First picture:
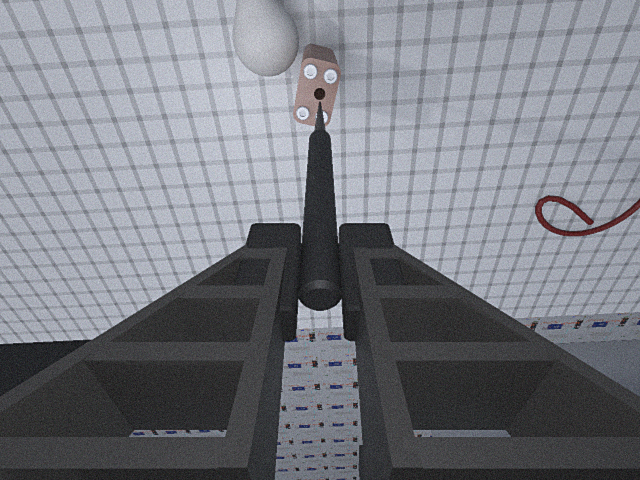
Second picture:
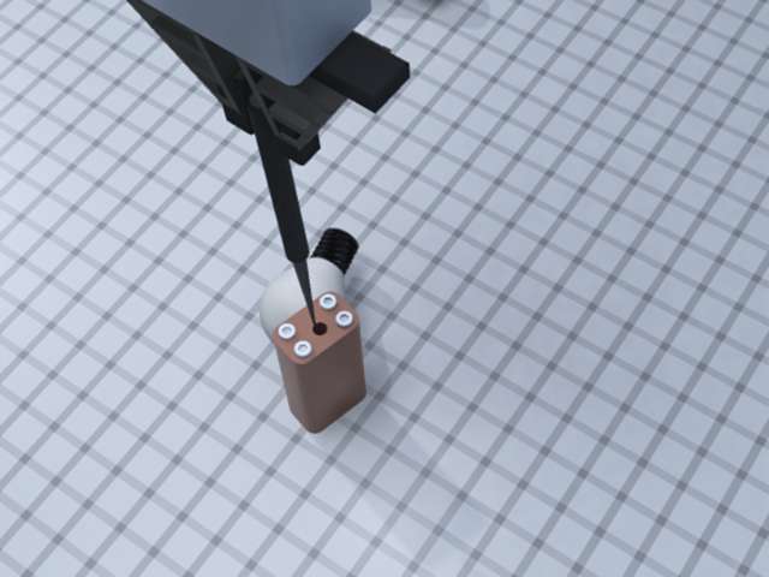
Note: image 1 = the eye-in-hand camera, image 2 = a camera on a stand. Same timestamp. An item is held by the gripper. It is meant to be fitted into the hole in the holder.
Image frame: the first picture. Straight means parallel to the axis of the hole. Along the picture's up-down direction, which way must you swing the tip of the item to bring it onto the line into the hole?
Downward
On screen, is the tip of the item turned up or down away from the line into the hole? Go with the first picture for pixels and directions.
up
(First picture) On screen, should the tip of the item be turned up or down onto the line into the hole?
down
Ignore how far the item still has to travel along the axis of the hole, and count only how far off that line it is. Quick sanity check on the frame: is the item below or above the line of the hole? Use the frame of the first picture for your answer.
Below
